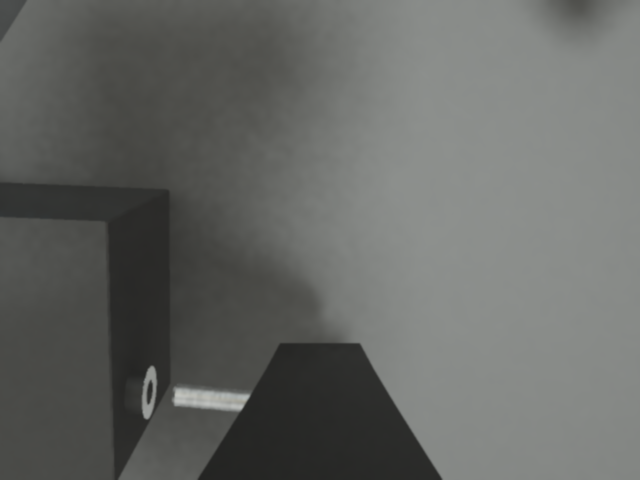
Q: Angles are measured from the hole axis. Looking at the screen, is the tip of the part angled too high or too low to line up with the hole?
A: Too high
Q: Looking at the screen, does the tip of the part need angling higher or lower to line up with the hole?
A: Lower
